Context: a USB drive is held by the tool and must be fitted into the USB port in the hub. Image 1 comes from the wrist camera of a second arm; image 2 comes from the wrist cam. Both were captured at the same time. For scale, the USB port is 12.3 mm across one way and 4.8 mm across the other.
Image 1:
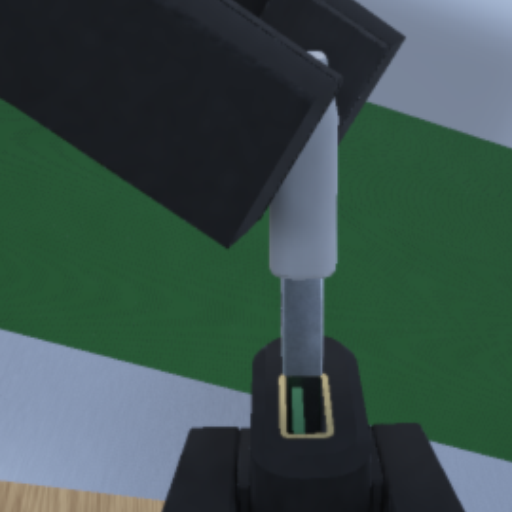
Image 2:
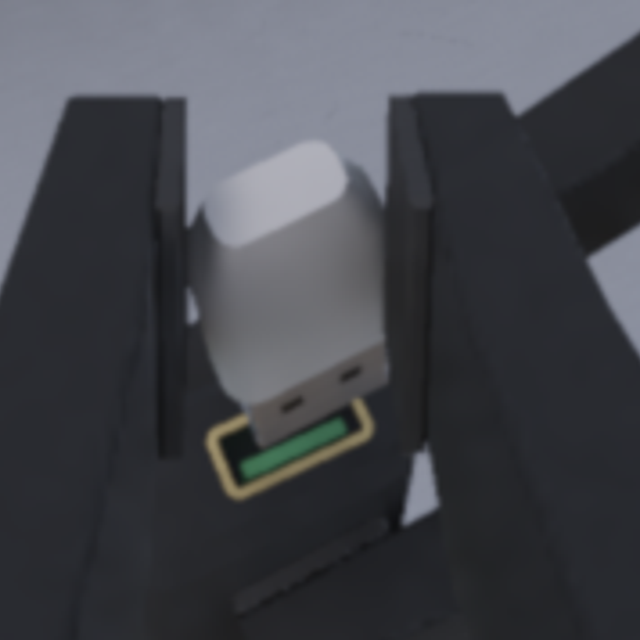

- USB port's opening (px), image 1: (305, 403)
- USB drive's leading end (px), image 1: (300, 355)
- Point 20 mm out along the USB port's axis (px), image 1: (305, 258)
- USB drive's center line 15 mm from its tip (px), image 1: (301, 234)
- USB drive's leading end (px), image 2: (315, 391)
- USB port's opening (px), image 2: (290, 434)
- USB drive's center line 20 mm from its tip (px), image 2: (294, 288)
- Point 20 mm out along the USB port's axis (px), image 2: (297, 327)
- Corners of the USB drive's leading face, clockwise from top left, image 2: (239, 400), (366, 335), (390, 382), (261, 450)
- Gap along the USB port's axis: 8 mm
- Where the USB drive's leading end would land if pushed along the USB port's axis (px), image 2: (311, 432)
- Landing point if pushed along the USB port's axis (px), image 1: (300, 412)
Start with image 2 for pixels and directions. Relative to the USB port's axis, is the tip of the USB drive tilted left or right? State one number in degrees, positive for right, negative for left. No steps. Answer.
6.4
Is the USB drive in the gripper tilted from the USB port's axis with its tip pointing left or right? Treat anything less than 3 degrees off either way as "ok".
Right
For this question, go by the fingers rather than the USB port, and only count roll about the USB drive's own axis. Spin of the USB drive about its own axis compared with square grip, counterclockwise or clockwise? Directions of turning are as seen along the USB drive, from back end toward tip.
Counterclockwise
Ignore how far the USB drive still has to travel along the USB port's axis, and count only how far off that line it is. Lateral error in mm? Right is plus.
2 mm
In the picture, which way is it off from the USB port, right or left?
right
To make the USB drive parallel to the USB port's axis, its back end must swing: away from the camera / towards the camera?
Away
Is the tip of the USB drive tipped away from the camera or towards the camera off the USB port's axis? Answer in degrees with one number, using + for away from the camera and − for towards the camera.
3.3
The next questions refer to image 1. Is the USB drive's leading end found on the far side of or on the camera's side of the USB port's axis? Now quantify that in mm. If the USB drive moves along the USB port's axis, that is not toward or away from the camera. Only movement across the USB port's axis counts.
2 mm to the camera's side
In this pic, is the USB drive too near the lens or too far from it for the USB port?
Too near
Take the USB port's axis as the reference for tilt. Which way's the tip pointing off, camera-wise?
Toward the camera.
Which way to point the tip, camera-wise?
Away from the camera.
